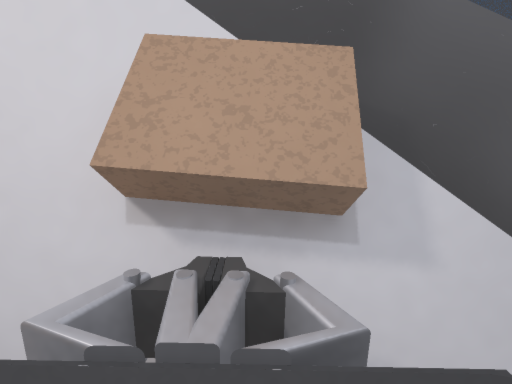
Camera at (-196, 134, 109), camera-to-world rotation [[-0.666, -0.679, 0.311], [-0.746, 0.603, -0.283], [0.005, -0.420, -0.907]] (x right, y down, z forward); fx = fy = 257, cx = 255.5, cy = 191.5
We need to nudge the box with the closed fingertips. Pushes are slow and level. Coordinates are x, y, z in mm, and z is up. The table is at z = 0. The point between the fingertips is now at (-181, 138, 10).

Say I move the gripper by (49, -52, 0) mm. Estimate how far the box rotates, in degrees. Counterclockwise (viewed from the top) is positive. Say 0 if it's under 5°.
0

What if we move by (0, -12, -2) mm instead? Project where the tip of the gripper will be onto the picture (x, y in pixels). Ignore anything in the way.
(245, 262)

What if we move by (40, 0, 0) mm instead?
(160, 209)

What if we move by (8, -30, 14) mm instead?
(266, 206)
